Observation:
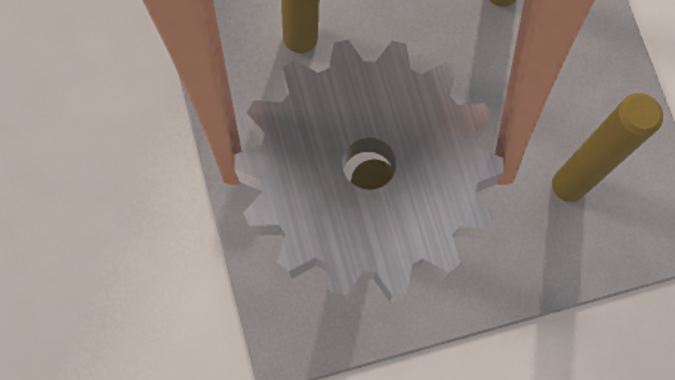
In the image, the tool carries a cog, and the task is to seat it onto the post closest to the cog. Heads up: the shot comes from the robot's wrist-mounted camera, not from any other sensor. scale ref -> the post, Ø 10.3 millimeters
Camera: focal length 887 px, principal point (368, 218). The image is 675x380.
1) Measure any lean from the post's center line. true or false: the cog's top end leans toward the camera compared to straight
true
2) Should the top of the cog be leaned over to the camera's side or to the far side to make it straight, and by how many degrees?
To the far side, 2 degrees.
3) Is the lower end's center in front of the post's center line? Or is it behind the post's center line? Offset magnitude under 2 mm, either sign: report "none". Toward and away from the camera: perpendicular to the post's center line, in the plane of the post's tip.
none
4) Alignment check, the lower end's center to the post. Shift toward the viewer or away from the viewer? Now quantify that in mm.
0.5 mm away
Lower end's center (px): (368, 176)
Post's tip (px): (375, 180)
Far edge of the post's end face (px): (379, 163)
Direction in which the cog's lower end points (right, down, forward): [-0.03, 0.22, 0.98]
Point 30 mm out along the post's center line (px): (388, 132)
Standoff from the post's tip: 2.7 mm
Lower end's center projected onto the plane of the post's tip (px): (367, 180)
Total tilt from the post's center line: 3 deg
